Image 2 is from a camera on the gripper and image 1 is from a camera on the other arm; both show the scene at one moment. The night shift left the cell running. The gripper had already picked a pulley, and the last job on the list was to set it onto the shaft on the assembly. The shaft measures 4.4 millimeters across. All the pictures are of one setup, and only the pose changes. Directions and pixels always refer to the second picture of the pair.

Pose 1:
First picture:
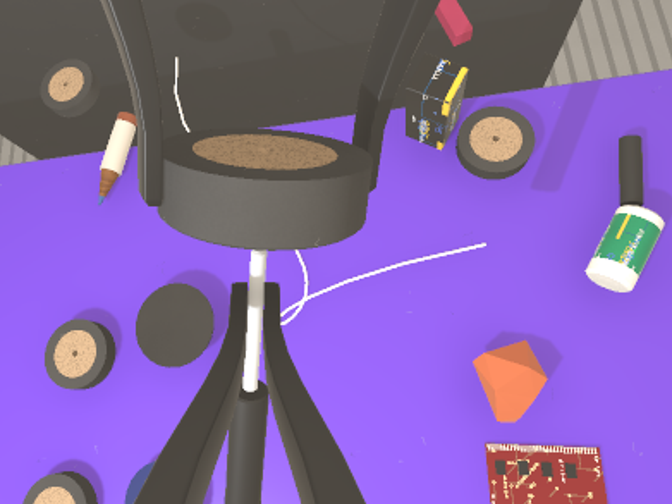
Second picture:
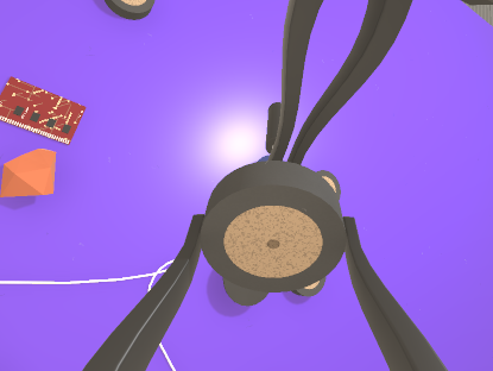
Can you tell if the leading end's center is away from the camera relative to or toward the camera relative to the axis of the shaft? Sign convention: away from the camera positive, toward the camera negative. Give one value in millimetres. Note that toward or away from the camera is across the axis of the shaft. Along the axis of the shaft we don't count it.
-0.1
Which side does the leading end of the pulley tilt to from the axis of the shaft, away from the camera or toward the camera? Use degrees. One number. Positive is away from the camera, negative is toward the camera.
-0.2
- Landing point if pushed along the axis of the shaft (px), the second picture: (274, 198)
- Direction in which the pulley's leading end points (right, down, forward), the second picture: [-0.01, -0.54, 0.84]

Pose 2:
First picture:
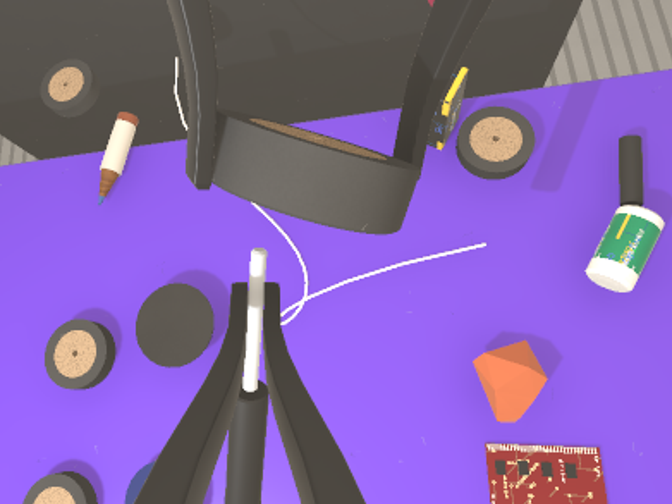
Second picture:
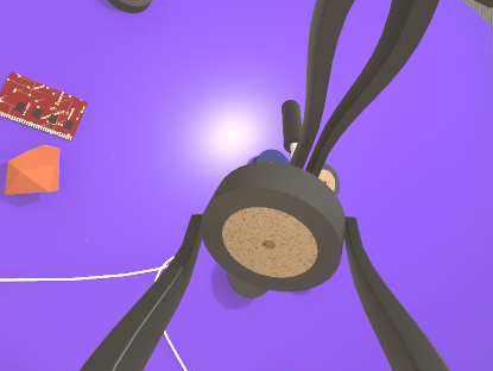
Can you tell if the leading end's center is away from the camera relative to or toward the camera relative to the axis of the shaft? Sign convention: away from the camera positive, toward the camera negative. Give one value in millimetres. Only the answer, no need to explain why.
-3.3
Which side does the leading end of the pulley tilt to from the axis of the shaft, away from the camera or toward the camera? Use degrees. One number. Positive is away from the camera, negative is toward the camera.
-0.9
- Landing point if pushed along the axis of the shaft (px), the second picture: (278, 193)
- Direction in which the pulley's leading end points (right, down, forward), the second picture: [0.21, -0.57, 0.80]

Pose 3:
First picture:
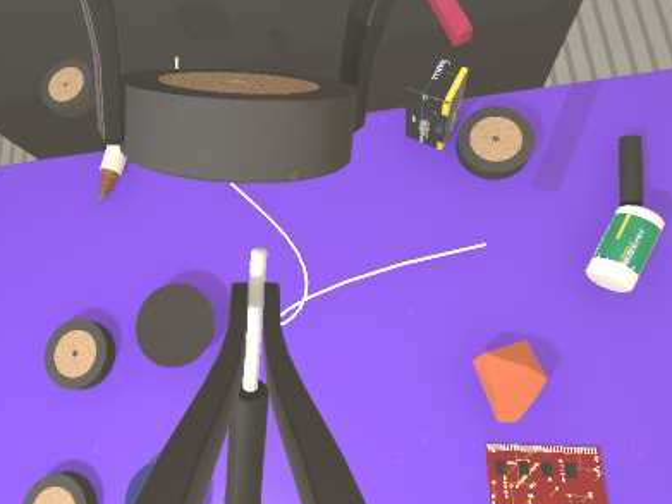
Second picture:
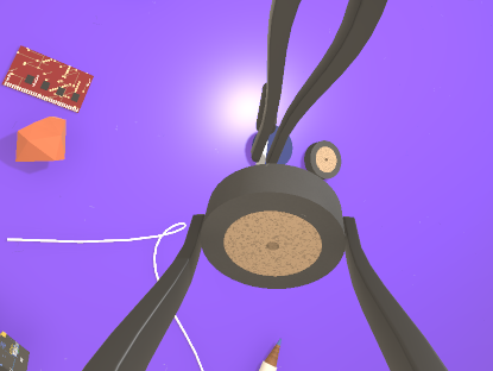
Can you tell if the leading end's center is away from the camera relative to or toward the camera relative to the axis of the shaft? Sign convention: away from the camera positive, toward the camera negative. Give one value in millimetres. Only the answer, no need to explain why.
-5.6
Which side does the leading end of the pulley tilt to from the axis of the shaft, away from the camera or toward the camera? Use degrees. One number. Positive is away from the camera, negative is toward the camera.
0.0
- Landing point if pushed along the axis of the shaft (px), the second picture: (278, 171)
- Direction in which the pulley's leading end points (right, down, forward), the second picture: [0.03, -0.61, 0.79]

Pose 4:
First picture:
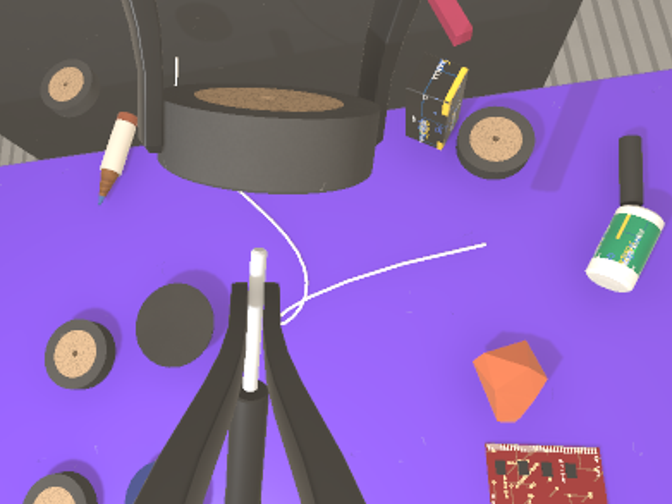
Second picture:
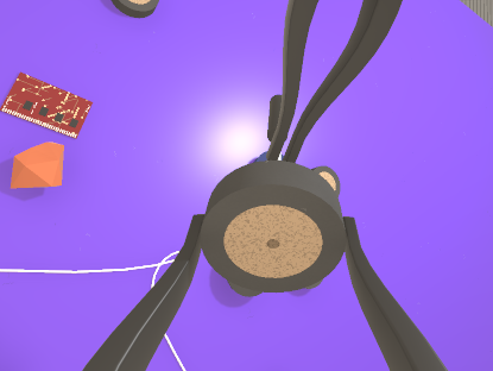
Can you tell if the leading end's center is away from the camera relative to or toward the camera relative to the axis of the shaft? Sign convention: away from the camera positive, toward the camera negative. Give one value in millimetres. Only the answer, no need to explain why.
0.0
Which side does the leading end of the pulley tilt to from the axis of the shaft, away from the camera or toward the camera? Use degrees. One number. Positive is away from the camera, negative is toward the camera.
0.0
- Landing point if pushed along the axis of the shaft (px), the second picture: (275, 181)
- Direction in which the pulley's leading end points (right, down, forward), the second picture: [0.00, -0.53, 0.85]

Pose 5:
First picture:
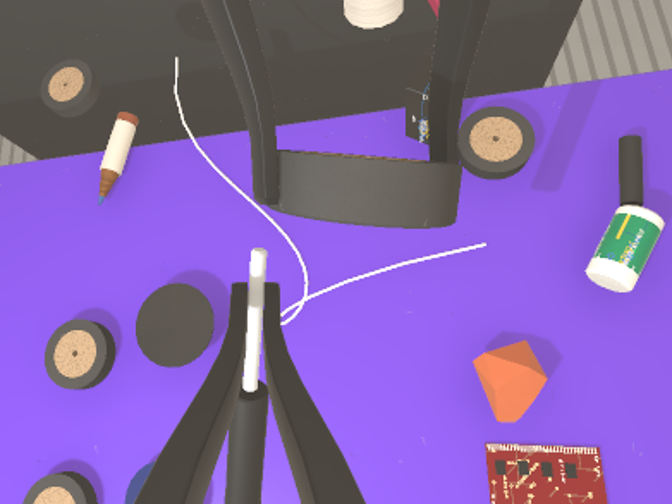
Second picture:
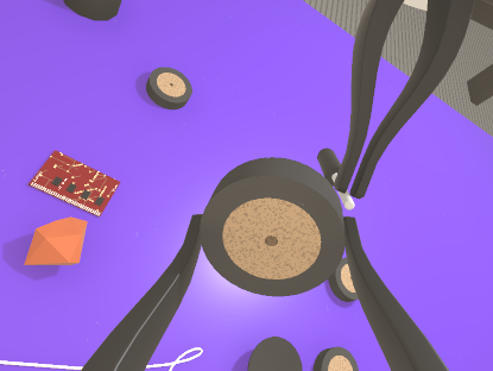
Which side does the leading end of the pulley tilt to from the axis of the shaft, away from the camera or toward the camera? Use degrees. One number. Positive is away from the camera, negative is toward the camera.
-9.7
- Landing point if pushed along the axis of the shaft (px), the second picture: (276, 210)
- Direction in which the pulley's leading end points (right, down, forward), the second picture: [0.09, -0.43, 0.90]
